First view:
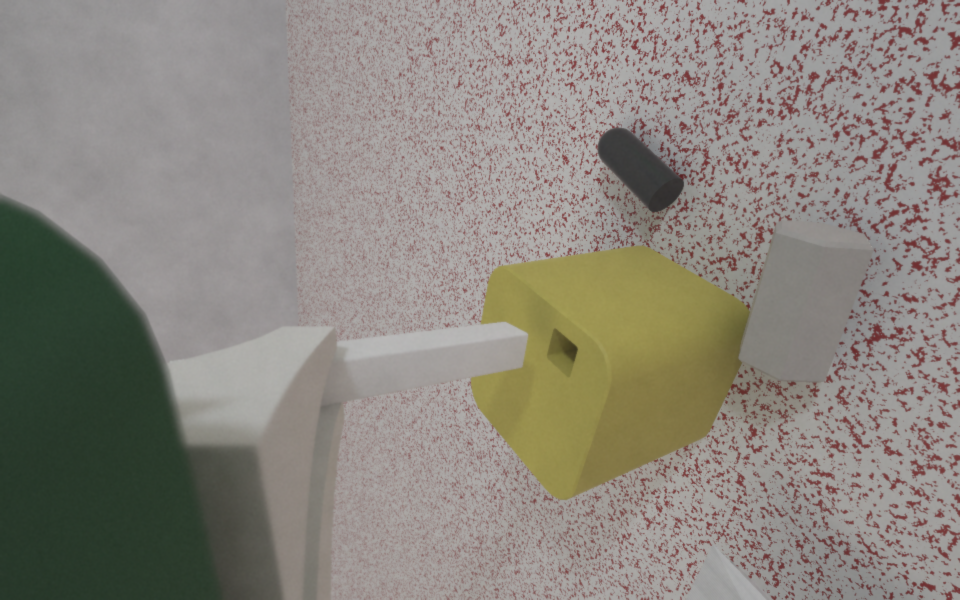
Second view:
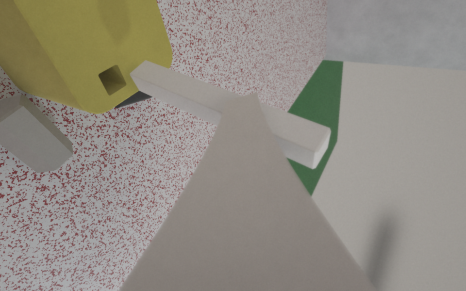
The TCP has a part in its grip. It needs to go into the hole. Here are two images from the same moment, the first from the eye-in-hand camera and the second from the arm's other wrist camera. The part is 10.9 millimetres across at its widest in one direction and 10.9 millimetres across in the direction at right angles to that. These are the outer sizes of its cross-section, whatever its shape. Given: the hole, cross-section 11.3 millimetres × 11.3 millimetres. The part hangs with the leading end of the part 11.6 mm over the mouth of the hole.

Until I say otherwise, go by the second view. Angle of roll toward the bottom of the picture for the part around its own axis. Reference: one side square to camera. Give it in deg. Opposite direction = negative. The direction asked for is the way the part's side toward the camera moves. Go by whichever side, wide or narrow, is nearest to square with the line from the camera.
-34

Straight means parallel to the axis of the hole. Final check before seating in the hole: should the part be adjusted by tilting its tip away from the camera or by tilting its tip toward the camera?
It should be adjusted by tilting its tip 2° away from the camera.

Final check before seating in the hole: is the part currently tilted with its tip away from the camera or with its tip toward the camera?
It is tilted with its tip 2° toward the camera.

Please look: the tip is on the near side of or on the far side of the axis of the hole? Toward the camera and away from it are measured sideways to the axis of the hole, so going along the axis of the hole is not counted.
far side

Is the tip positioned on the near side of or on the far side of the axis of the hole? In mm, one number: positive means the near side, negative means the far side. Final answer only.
-7

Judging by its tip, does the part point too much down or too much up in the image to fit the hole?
up

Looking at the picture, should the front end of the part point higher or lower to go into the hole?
lower

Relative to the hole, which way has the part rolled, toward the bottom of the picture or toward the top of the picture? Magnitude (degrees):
down, 11 degrees

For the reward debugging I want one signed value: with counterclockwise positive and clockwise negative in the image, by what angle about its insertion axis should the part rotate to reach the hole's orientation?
-11°

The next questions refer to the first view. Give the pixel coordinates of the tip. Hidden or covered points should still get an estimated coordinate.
(514, 344)

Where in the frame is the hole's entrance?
(561, 352)

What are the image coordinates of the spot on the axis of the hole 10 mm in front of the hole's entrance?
(535, 359)

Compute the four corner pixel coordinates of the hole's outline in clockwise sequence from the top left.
(554, 326), (578, 347), (569, 379), (546, 357)

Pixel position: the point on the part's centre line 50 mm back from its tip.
(361, 367)

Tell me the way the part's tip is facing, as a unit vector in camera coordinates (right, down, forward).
[0.77, -0.06, 0.63]

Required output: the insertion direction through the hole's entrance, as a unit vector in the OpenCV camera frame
[0.84, -0.15, 0.52]

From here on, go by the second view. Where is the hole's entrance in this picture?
(113, 80)

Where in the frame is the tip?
(141, 75)

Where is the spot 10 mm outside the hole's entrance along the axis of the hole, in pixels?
(126, 82)

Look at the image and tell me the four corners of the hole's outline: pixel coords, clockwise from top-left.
(97, 74), (117, 63), (127, 84), (109, 96)

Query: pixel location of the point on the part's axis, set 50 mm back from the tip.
(225, 109)

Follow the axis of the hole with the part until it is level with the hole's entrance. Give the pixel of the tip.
(126, 73)

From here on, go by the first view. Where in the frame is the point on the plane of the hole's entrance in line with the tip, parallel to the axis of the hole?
(545, 336)

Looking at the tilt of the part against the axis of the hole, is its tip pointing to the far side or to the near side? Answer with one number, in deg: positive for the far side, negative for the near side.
9

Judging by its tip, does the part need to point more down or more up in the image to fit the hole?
up

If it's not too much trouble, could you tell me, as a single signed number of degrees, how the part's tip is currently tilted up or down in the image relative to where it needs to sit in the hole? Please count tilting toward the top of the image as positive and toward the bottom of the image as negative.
-3°
